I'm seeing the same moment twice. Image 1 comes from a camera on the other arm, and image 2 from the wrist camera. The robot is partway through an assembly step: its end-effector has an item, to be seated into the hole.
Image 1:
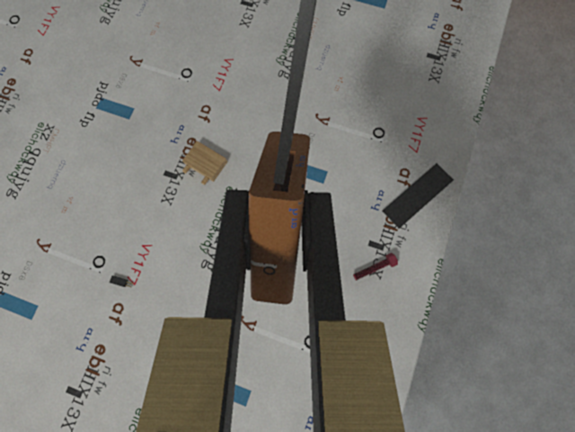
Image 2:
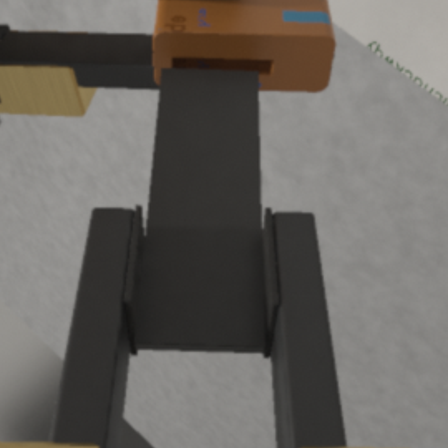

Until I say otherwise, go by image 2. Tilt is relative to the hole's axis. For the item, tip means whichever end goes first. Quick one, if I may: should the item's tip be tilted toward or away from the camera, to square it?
Away

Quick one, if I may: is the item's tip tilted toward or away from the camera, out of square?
Toward

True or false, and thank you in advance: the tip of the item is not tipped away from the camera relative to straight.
True

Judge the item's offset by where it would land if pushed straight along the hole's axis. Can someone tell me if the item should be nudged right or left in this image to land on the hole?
It should be nudged right.

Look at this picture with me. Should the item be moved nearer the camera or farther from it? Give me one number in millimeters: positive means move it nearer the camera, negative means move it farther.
-1 mm

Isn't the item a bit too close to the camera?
Yes

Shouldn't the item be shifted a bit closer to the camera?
No
